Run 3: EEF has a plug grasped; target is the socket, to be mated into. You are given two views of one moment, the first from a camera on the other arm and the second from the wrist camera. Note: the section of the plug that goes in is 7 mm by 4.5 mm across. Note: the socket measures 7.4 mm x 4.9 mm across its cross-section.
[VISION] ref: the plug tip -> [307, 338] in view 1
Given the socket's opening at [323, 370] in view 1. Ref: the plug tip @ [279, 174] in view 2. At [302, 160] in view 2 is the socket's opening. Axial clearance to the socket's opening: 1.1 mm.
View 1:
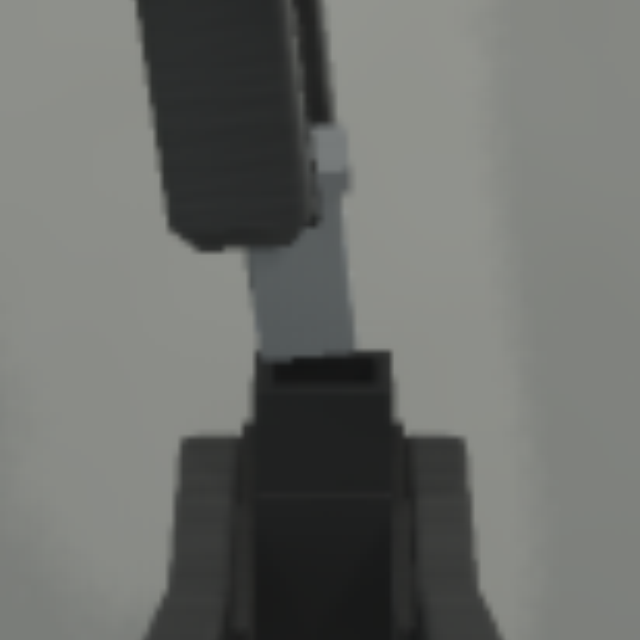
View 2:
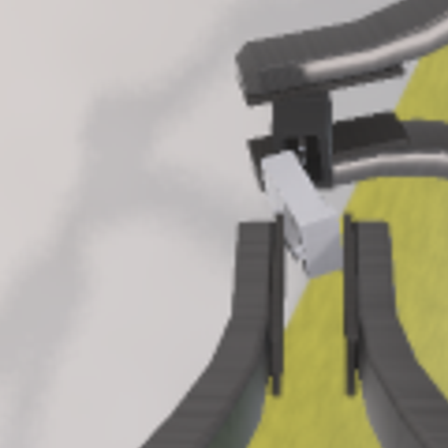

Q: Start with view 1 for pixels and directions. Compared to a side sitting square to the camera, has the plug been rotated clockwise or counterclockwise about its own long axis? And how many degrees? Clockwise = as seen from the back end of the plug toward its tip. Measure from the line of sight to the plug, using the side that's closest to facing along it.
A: Hard to tell from this view: somewhere between 12° clockwise and 18° counterclockwise. I'd look again from closer, or from another side.
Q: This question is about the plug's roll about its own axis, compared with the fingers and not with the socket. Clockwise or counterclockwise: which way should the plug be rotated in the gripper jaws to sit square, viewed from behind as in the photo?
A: Clockwise
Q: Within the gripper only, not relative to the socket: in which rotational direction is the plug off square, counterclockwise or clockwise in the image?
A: Counterclockwise
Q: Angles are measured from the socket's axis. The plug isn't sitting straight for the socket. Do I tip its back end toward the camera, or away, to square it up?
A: Away
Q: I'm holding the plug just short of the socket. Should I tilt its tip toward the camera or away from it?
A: Toward the camera.
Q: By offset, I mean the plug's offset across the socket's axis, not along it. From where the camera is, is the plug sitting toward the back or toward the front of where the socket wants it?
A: back
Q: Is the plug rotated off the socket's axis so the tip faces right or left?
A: Right
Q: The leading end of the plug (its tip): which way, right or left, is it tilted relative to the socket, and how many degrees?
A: Right, 5°
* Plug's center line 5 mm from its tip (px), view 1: [301, 287]
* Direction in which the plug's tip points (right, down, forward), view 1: [0.09, 0.72, 0.69]
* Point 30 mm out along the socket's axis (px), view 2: [301, 294]
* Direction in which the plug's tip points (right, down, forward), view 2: [-0.36, -0.50, 0.79]
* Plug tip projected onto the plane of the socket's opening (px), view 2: [279, 170]
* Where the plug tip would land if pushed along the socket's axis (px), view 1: [307, 352]
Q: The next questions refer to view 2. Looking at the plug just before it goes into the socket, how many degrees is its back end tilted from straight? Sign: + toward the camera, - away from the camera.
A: -2°
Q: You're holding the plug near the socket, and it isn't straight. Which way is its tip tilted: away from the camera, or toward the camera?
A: toward
